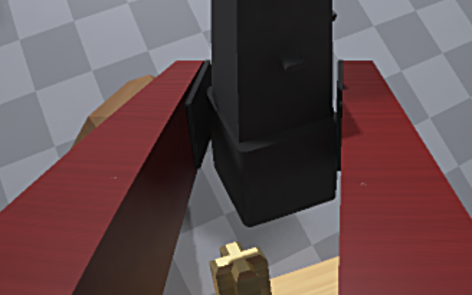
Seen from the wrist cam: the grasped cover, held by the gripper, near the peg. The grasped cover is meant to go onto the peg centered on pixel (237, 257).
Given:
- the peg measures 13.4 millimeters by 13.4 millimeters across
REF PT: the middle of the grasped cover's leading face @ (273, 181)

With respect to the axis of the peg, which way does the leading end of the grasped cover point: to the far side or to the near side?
Far side
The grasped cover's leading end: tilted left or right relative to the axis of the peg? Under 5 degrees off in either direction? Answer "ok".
ok
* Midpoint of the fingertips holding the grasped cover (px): (275, 90)
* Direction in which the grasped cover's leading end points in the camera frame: [-0.06, 0.83, 0.55]
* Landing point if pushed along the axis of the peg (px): (279, 244)
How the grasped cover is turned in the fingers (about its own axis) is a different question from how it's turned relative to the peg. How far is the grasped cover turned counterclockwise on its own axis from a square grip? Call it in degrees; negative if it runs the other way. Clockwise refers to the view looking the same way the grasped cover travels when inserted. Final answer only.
28.4
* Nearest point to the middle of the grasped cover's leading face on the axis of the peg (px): (227, 194)
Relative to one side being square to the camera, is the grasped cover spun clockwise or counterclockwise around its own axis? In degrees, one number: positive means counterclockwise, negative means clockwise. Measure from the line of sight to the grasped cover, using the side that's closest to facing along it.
21.8
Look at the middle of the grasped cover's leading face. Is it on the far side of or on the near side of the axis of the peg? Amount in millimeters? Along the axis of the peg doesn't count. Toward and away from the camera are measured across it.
Far side, 3 mm
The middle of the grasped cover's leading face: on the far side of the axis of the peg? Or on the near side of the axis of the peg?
Far side
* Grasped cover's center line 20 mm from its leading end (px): (271, 113)
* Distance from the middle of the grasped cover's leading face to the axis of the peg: 11 mm
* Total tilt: 9.0 degrees
